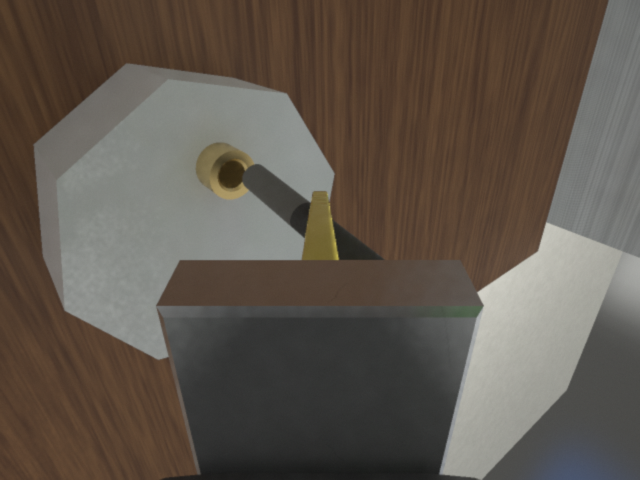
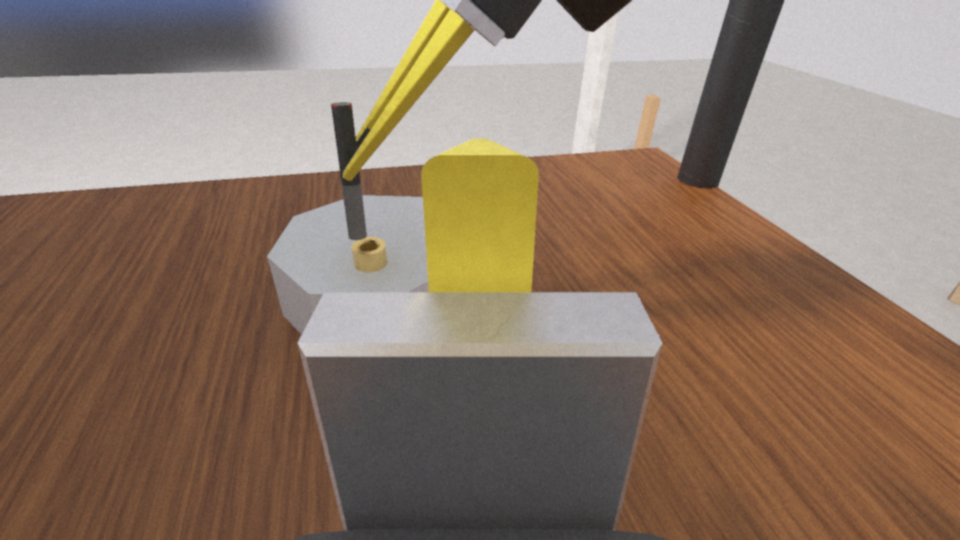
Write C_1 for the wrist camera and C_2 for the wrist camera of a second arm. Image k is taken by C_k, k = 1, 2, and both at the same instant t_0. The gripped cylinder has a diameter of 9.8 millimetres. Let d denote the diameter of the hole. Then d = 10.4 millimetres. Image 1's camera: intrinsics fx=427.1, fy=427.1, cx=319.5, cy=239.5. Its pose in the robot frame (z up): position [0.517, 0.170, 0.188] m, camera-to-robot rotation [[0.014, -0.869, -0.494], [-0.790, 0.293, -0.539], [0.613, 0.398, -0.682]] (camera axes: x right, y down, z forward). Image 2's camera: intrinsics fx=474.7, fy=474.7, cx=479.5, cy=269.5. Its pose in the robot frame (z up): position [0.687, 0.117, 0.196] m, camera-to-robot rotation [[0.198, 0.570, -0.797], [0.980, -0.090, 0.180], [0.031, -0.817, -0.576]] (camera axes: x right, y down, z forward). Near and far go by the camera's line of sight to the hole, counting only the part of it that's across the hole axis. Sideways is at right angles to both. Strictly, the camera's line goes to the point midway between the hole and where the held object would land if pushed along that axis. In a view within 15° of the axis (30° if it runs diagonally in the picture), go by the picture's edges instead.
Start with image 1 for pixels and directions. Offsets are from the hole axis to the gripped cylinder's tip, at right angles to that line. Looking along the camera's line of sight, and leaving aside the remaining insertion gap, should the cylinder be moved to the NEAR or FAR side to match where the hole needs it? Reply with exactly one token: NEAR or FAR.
NEAR

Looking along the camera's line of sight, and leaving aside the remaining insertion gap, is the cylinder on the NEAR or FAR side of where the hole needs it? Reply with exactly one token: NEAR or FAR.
FAR

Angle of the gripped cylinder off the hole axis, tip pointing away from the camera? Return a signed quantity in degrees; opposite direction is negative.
-5

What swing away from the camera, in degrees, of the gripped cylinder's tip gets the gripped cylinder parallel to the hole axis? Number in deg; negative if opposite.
5

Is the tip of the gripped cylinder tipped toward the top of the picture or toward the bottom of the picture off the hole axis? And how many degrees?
up, 6°

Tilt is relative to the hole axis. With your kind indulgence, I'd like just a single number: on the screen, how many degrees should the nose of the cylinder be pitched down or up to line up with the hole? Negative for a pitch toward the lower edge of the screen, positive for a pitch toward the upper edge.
-6°

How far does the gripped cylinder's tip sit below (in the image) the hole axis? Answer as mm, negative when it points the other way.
-3.5
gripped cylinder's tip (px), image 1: (254, 176)
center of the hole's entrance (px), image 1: (233, 175)
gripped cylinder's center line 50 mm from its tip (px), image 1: (344, 250)
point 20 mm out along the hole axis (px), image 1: (262, 193)
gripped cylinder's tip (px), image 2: (357, 236)
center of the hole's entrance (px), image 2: (368, 245)
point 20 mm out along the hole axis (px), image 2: (364, 213)
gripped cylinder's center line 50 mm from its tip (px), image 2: (346, 142)
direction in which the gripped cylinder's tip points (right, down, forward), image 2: [-0.01, 0.88, 0.47]
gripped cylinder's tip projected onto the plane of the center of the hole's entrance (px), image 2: (359, 246)
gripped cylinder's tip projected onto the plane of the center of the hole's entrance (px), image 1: (245, 171)

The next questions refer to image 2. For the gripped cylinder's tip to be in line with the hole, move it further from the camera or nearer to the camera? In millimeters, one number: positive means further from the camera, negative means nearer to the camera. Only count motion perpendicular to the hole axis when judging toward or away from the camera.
0.0
